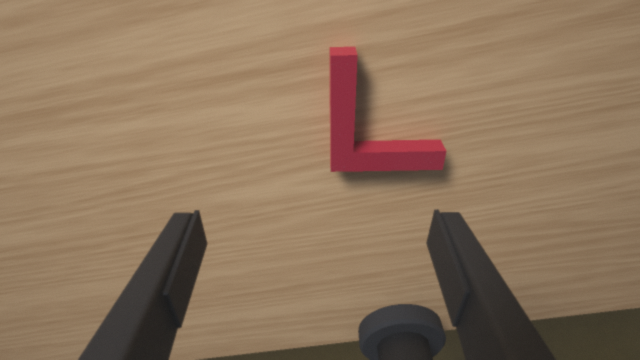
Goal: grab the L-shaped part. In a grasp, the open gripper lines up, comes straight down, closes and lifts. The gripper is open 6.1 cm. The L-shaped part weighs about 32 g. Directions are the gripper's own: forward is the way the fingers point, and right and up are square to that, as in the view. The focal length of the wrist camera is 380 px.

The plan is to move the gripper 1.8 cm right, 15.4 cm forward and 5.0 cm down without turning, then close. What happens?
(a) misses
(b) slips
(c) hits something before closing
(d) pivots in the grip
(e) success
e
